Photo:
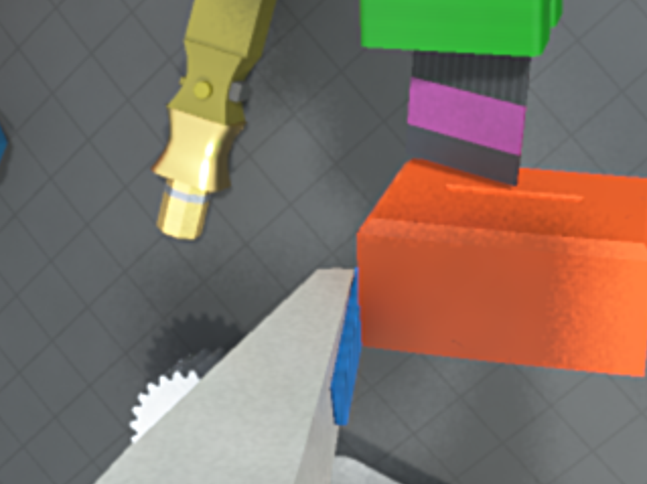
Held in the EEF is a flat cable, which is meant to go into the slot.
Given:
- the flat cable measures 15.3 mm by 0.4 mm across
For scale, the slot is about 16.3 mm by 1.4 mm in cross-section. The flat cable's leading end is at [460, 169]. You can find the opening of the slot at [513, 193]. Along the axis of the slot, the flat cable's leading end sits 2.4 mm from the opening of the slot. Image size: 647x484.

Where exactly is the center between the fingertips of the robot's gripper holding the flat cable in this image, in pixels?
[468, 27]
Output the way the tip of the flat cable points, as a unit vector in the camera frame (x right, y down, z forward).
[-0.10, 0.95, 0.30]
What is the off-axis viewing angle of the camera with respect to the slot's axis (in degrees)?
68
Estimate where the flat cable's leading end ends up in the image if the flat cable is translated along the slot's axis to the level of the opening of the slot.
[459, 187]
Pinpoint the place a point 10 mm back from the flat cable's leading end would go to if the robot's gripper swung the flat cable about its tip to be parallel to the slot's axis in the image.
[462, 89]
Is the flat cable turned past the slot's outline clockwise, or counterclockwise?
clockwise
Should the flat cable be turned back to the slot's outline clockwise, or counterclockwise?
counterclockwise
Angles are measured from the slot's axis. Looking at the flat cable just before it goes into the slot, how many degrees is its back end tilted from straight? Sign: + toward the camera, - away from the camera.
+2°
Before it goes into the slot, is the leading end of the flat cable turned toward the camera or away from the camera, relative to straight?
away
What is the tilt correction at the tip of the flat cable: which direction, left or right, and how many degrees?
Right, 3°
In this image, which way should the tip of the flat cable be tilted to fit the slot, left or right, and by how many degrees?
Right, 3 degrees
